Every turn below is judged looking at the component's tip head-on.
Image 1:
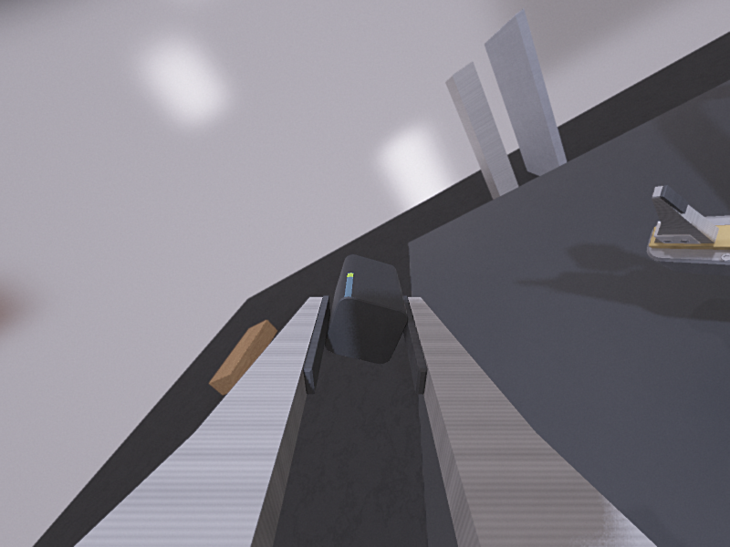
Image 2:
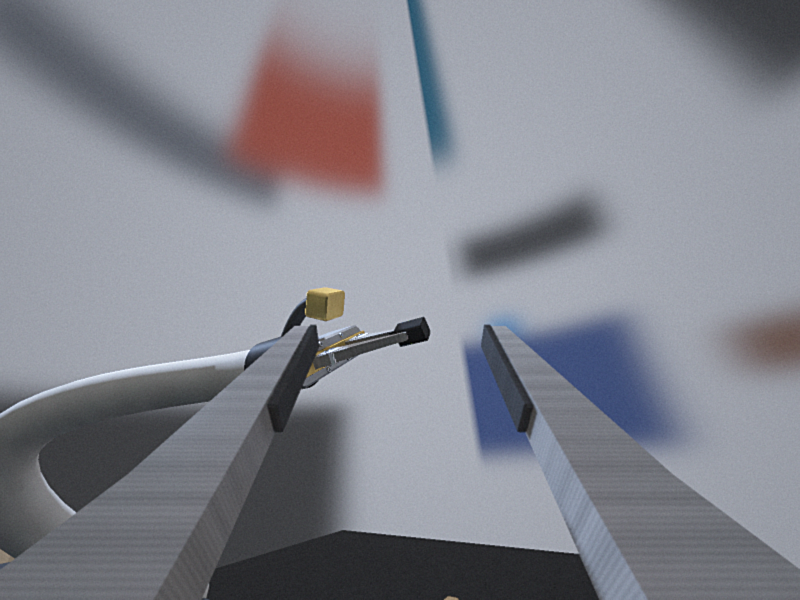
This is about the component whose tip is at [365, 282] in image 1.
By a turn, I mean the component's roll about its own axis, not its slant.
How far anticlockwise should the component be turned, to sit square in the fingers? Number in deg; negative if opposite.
-17
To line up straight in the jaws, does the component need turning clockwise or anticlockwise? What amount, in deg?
17° clockwise
